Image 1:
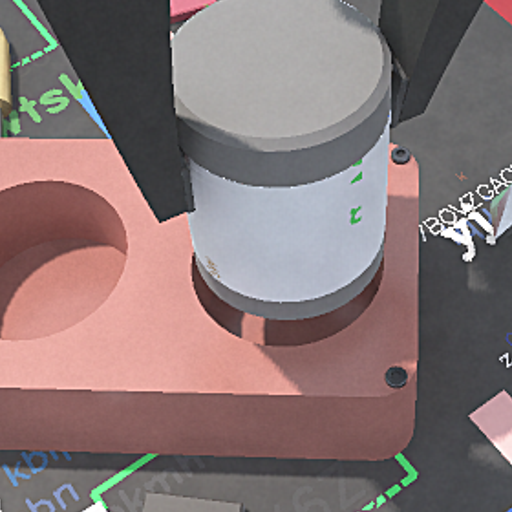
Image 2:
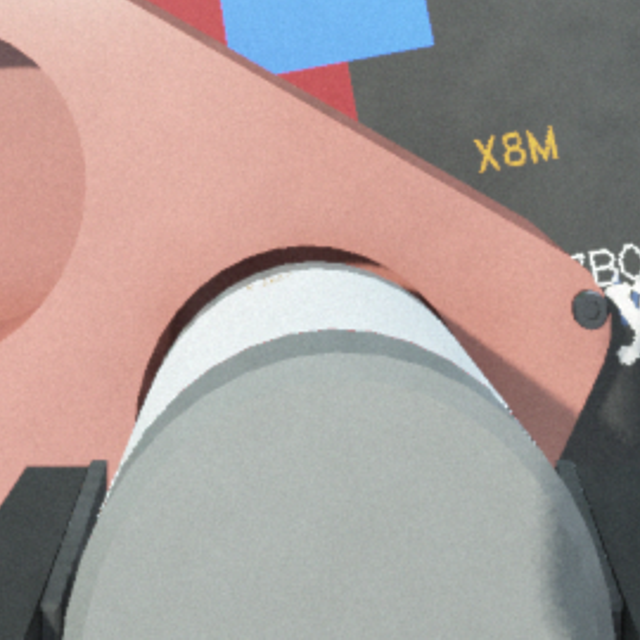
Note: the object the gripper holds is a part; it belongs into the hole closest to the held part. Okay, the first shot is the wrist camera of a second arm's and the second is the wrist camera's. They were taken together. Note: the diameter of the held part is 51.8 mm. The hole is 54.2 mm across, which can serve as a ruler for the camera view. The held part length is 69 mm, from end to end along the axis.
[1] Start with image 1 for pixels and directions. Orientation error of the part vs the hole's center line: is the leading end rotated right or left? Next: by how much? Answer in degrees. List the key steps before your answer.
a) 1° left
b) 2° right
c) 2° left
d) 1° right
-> Leading end at (289, 244)
50 mm back along its center line: (280, 117)
If it were straight, that would be at (273, 127)
The difference has a component of 8.2 px right
At about 4.24 px/mm, that's 8.2 / 4.24 = 1.9 mm
Its tail end leans asin(1.9 / 50) = 2° that way, so its leading end points left
Answer: c

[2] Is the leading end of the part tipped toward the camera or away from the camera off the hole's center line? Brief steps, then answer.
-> Leading end at (289, 244)
50 mm back along its center line: (280, 117)
If it were straight, that would be at (273, 127)
The difference has a component of 8.8 px away from the camera
At about 3.27 px/mm, that's 8.8 / 3.27 = 2.7 mm
Its tail end leans asin(2.7 / 50) = 3° that way, so its leading end points toward the camera
Answer: toward
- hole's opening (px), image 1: (287, 261)
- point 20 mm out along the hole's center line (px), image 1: (281, 220)
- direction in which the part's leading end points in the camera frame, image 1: [0.01, 0.58, 0.81]
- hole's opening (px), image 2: (306, 429)
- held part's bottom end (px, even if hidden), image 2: (314, 445)
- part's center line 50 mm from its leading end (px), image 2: (331, 583)
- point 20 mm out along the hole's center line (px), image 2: (303, 476)
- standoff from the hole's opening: 7.5 mm
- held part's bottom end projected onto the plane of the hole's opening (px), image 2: (314, 429)
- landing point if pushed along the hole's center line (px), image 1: (291, 259)
